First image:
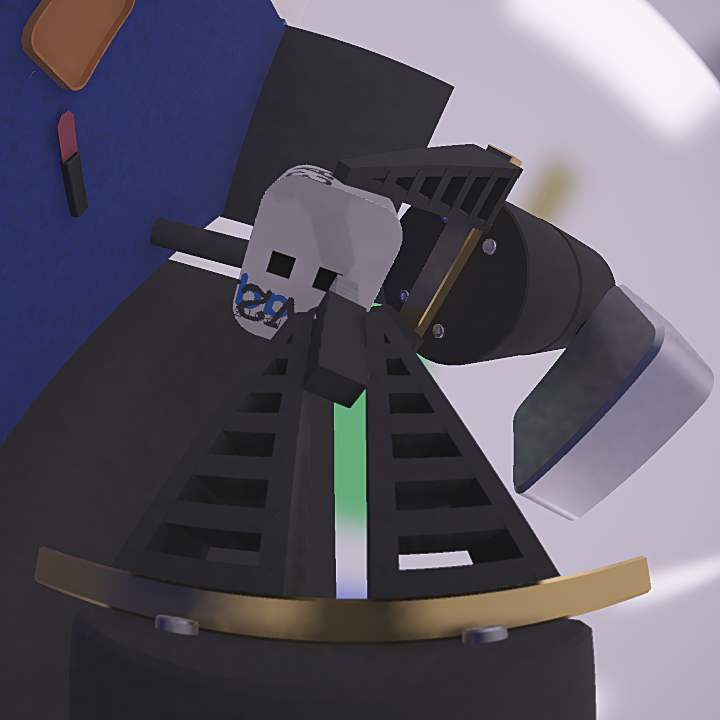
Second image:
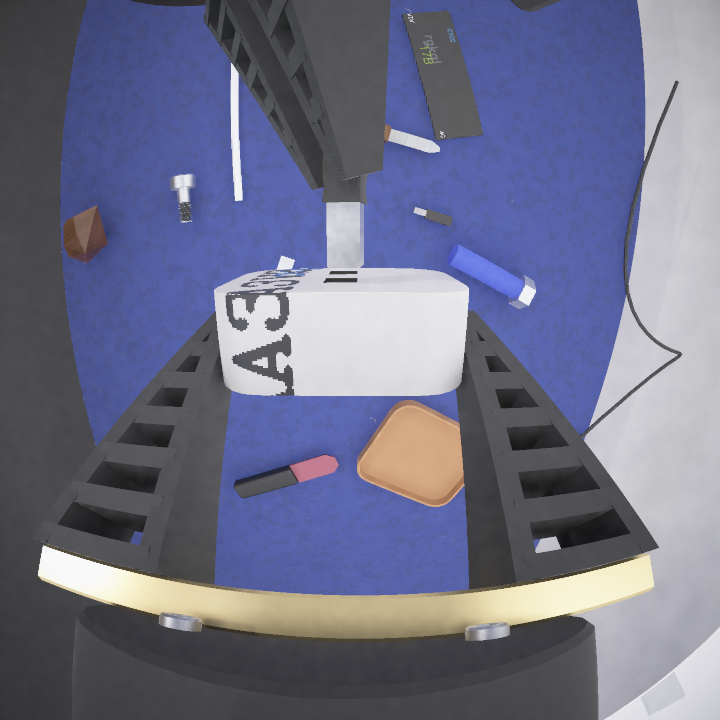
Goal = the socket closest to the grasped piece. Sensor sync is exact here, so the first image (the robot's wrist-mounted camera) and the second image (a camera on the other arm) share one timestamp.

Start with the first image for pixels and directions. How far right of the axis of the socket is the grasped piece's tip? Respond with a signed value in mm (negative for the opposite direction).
+3.7
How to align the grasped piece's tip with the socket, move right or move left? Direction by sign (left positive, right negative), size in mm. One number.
+3.7
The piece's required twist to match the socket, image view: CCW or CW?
CCW
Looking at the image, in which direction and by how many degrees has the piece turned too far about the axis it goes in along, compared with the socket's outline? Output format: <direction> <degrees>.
clockwise 7
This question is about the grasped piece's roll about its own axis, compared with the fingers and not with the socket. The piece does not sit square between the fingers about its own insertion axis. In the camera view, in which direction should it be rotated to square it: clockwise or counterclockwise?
Counterclockwise
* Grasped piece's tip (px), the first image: [342, 287]
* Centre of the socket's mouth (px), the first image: [327, 281]
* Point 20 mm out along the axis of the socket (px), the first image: [319, 328]
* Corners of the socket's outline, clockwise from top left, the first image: [319, 266], [342, 275], [334, 294], [312, 286]
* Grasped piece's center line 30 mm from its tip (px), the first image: [335, 374]
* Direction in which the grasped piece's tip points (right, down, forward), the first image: [0.00, -0.60, 0.80]
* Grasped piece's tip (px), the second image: [346, 266]
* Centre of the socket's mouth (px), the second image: [340, 280]
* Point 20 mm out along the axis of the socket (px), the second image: [340, 163]
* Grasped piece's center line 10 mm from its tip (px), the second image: [345, 204]
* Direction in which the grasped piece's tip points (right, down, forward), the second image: [0.00, 0.94, 0.34]
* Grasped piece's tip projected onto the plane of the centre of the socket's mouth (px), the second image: [346, 283]
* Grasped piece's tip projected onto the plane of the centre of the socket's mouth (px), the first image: [343, 282]
